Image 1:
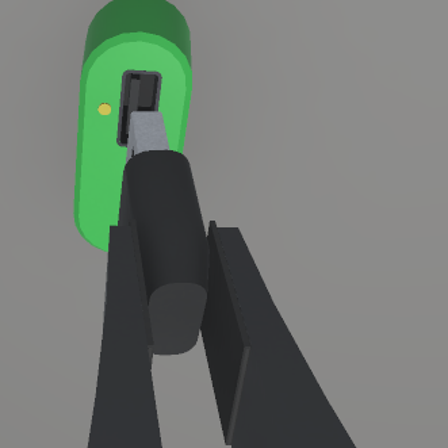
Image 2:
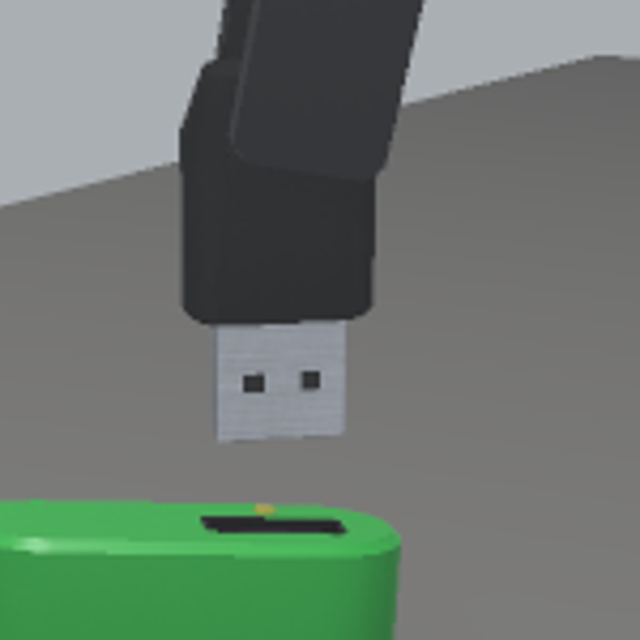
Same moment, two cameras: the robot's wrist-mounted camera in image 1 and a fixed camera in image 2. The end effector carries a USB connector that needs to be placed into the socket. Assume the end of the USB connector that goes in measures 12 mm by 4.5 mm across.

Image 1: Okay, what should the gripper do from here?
Tilt the USB connector's tail end 7.6 degrees left and 5.5 degrees closer to the camera, pivoting on its tip. Move the USB connector 0.7 mm left. Then guide it straight in.
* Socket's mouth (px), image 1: (138, 110)
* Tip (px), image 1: (142, 144)
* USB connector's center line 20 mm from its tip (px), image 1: (159, 237)
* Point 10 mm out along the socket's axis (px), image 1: (137, 145)
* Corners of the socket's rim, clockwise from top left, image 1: (126, 72), (158, 74), (150, 145), (119, 143)
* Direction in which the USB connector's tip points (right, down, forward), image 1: [-0.03, -0.75, 0.66]
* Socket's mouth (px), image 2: (273, 525)
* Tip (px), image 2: (277, 431)
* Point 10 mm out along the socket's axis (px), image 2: (280, 421)
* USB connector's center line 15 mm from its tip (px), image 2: (277, 278)
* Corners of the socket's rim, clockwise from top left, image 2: (204, 518), (333, 520), (343, 533), (212, 530)
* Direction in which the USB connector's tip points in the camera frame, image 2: [-0.01, 0.94, 0.35]
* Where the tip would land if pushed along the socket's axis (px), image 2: (271, 527)
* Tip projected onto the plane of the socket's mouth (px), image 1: (143, 112)
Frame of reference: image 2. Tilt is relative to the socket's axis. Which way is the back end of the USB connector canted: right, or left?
It's canted left.
